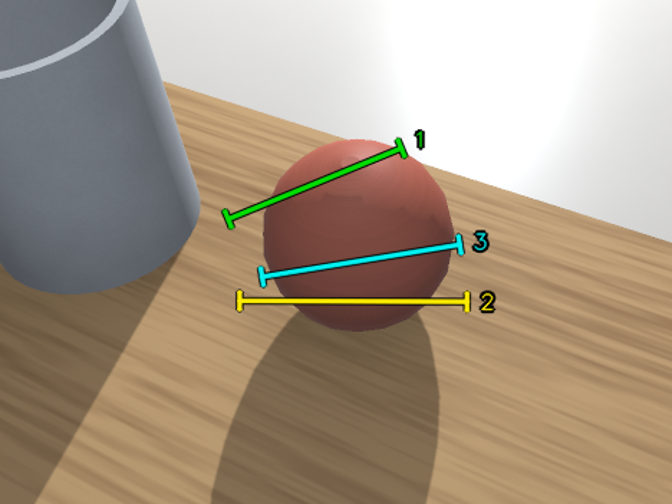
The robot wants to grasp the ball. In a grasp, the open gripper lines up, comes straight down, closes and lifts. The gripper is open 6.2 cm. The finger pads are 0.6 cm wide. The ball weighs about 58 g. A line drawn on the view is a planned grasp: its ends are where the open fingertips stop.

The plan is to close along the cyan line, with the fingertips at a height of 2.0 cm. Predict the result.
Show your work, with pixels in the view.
Open fingertips: (262, 276) and (459, 244)
Way in: clear.
The fingers overlap it by 3.7 cm from their tips.
Width at the pads: 5.6 cm
Once gripped, the pads press on it head-on.
Weight: about 58 g
Center of mass: (358, 237), 0.2 cm horizontally from the middle of where it's gripped
The pads can hold that.
Answer: It's held firmly, and lifts cleanly.
